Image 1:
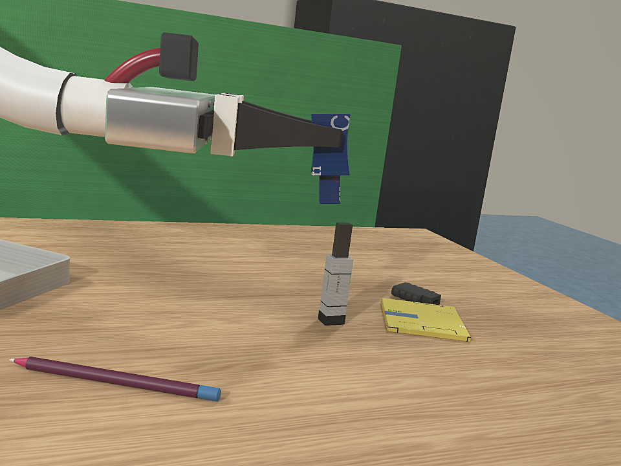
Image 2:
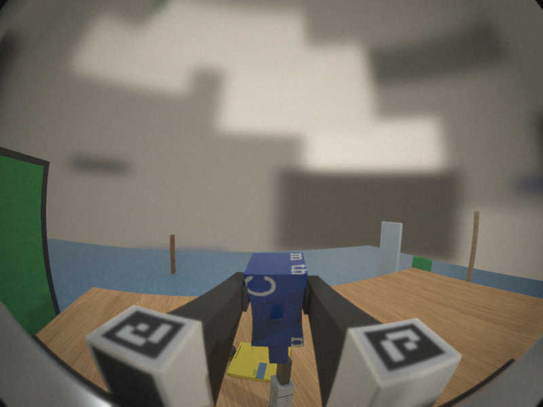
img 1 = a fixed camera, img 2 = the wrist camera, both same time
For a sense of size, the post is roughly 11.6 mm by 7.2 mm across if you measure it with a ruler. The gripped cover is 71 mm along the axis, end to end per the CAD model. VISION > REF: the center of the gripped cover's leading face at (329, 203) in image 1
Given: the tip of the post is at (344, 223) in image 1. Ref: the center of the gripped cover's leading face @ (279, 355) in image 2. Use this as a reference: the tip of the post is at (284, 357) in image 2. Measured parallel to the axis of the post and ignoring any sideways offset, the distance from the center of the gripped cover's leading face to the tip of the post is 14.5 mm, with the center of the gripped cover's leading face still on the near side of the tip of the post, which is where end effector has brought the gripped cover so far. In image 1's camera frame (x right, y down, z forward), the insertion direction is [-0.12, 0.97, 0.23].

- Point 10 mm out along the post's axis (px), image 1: (346, 211)
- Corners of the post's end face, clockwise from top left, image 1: (336, 222), (348, 222), (352, 224), (340, 224)
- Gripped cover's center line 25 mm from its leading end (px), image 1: (329, 172)
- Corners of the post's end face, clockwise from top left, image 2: (277, 354), (286, 352), (292, 361), (283, 363)
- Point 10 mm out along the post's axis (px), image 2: (285, 348)
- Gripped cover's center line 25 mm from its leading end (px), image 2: (278, 329)
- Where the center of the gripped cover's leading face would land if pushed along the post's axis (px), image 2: (278, 369)
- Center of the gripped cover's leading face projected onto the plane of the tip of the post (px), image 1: (327, 220)

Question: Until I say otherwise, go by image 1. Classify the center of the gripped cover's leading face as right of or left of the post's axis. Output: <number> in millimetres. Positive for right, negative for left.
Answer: -14.3

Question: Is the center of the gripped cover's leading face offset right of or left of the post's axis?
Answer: Left

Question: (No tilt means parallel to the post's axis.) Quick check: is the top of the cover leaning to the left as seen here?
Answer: Yes.

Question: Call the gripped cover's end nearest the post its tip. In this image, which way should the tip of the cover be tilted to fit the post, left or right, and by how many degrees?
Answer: Left, 7 degrees

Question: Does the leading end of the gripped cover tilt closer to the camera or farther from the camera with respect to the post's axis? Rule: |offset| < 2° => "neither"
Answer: Closer

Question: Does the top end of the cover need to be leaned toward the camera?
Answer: Yes

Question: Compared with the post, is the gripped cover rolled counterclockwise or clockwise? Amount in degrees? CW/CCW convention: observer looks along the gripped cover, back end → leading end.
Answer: 23° clockwise

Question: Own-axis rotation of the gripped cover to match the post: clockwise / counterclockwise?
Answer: Counterclockwise

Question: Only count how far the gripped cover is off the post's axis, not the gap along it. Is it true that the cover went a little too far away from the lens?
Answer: Yes

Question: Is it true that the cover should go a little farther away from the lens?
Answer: No
